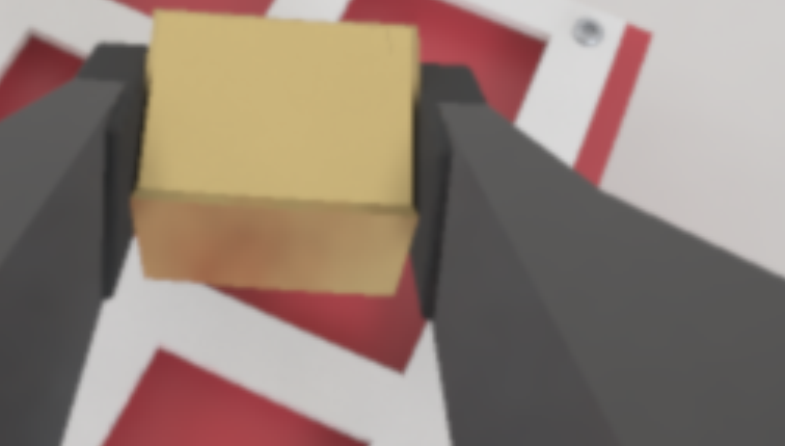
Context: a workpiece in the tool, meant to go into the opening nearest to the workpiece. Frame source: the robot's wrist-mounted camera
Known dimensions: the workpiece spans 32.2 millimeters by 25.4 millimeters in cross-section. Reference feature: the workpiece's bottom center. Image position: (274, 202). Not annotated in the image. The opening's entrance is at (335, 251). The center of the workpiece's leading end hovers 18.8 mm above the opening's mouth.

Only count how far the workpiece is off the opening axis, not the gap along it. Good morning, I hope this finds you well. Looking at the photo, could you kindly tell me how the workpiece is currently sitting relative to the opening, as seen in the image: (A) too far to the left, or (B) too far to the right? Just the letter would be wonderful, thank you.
A
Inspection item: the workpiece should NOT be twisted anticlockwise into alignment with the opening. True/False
True
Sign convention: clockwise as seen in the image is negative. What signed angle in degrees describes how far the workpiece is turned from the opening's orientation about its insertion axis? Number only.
22
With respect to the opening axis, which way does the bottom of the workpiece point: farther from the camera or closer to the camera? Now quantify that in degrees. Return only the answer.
0°
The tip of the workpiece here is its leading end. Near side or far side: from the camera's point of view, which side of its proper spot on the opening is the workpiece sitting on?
Near side
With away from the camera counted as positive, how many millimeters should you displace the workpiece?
2 mm
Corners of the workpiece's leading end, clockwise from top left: (169, 118), (388, 132), (385, 290), (151, 275)
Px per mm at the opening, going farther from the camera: 6.2
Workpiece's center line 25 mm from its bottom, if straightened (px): (280, 112)
